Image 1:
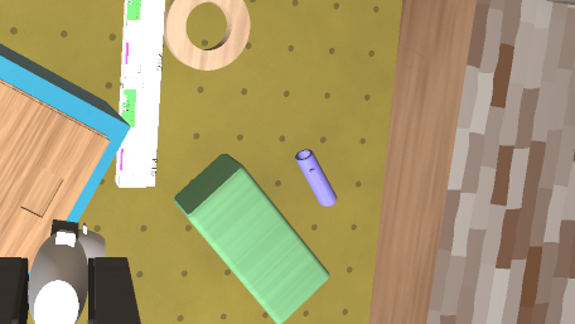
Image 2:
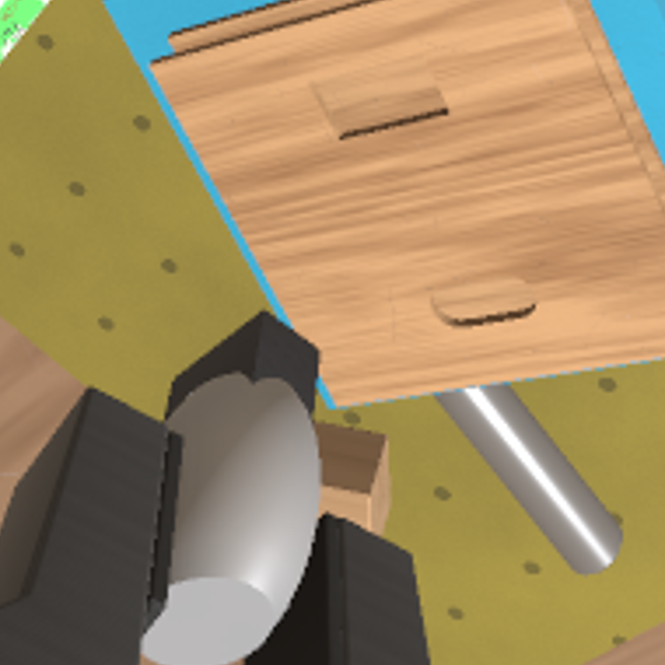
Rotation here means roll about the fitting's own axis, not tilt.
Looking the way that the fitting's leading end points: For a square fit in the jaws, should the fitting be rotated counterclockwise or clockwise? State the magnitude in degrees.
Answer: Counterclockwise, 8.9 degrees

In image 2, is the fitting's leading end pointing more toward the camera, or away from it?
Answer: Away

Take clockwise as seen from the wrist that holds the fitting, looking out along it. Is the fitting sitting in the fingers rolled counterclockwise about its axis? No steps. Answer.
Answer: No

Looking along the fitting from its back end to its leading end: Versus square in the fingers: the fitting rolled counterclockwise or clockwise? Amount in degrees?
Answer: Clockwise, 8.9 degrees

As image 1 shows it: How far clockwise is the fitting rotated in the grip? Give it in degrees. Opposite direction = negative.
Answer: +8.9
